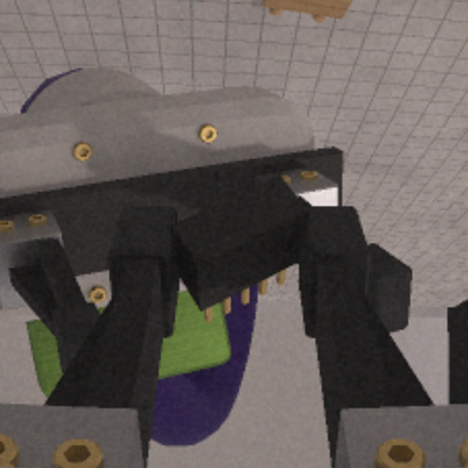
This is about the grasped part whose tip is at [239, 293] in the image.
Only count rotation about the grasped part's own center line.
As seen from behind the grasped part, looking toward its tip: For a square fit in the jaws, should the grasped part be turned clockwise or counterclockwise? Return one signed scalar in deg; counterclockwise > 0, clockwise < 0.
-30
